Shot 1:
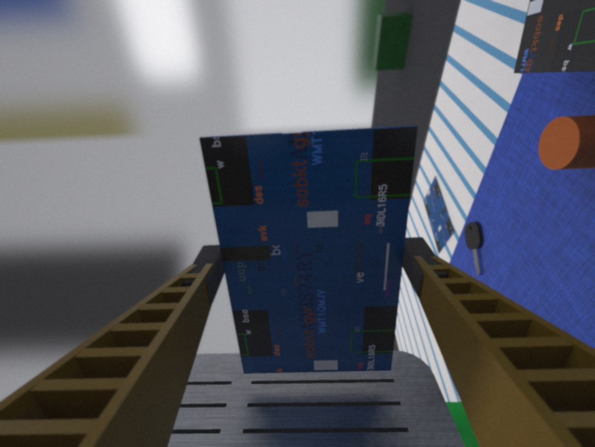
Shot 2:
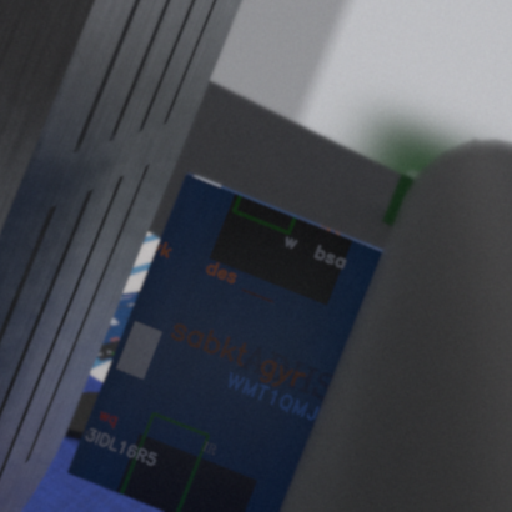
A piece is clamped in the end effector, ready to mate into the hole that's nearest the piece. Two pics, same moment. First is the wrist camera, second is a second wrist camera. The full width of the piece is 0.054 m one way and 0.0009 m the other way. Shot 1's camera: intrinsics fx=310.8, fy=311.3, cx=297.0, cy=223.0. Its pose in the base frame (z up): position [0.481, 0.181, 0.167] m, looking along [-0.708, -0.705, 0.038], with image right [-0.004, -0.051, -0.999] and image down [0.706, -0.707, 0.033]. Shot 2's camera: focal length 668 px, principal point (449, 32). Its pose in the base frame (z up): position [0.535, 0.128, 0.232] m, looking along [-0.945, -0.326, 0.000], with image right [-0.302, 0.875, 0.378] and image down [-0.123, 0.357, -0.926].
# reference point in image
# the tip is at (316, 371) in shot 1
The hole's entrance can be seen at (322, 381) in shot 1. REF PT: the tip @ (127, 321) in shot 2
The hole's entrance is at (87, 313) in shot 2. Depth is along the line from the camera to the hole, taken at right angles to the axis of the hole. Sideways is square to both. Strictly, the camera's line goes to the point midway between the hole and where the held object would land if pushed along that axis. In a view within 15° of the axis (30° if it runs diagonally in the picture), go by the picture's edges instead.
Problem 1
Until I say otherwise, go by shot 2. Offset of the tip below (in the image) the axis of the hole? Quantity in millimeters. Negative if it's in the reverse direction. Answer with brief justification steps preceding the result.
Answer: Tip at (127, 321), hole at (87, 313)
Gap along the axis ≈ 7.3 mm
Pushed straight in, it lands at (87, 305)
Its miss has a component of 7.1 px up in the image
Scale that way ≈ 6.93 px/mm
Offset = 7.1 / 6.93 = 1.0 mm
Final answer: -1.0
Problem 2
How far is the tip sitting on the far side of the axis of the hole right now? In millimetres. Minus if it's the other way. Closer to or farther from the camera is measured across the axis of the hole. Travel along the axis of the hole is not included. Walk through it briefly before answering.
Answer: Shot 2: tip at (127, 321), hole at (87, 313)
Shot 1: tip at (316, 371), hole at (322, 381)
Let g be the gap along the axis, d the offset away from shot 2's camera, and s the offset downward in shot 2
s ≈ -1.0 mm
In shot 2 it looks 6.4 mm out along the axis: 0.96 g + 0.28 d = 6.4
In shot 1 it looks 3.3 mm out along the axis: 0.6 g + 0.7 d - 0.38 s = 3.3
Solving: g = 7.3 mm, d = -2.1 mm
Final answer: -2.1
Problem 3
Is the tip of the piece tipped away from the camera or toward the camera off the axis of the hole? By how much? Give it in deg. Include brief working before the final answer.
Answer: If it were straight, the piece would be seen about 76° from end-on
It's seen about 76° from end-on
Its rear end leans 76 - 76 = 0°
Final answer: 0 deg
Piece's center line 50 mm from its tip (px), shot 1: (311, 255)
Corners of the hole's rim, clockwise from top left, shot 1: (253, 380), (391, 378), (392, 382), (253, 384)
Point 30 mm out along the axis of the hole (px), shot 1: (320, 321)
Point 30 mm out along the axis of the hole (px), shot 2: (250, 379)
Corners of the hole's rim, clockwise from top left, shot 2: (144, 170), (147, 168), (31, 454), (26, 459)
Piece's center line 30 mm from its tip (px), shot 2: (293, 387)
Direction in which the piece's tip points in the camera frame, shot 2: [-0.93, -0.37, 0.00]
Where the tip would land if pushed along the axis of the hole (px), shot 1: (317, 384)
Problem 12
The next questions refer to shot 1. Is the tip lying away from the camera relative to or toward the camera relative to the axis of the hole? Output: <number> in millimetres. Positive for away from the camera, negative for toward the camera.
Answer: -1.4
